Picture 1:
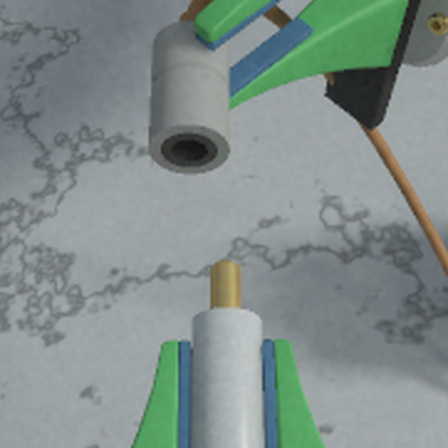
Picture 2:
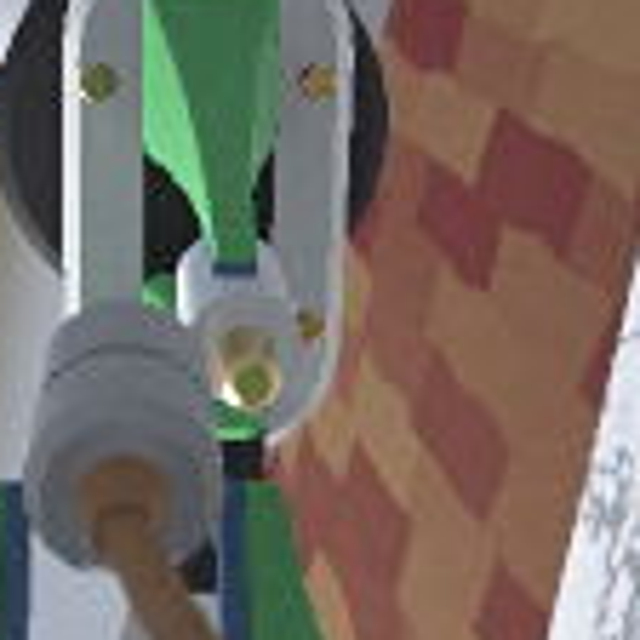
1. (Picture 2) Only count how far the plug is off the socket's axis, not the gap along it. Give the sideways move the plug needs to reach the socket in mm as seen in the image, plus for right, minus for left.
-11 mm

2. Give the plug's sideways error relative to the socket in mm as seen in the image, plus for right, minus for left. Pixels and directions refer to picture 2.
+11 mm

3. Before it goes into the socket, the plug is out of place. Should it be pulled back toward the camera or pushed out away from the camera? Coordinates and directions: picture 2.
Pulled back

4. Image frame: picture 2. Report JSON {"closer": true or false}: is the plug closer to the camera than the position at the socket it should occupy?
{"closer": false}
